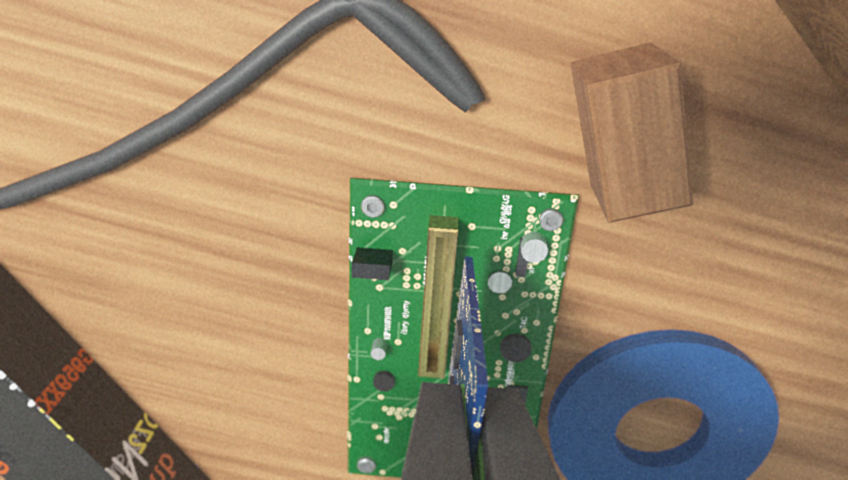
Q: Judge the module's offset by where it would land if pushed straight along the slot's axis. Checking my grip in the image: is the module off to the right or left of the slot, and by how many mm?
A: Right, 5.1 mm
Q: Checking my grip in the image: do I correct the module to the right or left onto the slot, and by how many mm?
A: Left, 5.1 mm
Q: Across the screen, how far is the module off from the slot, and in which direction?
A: 5.1 mm to the right
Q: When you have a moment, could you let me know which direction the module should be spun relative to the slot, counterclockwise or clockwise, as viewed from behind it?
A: Counterclockwise
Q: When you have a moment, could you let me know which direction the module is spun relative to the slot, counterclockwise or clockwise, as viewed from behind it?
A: Clockwise
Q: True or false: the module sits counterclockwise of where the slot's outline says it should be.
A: False.
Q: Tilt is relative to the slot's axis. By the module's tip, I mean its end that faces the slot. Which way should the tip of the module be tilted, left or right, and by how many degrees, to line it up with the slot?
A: Right, 3 degrees
